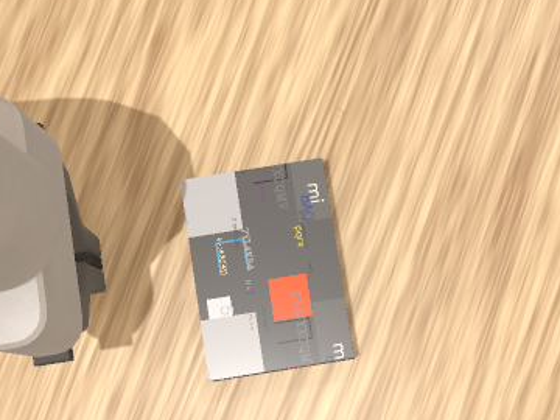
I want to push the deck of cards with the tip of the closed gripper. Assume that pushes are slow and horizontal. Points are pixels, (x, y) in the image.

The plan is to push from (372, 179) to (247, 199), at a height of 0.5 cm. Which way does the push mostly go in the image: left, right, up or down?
left

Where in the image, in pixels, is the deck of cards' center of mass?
(268, 270)

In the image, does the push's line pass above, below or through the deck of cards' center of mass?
Above it

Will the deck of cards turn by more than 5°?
Yes
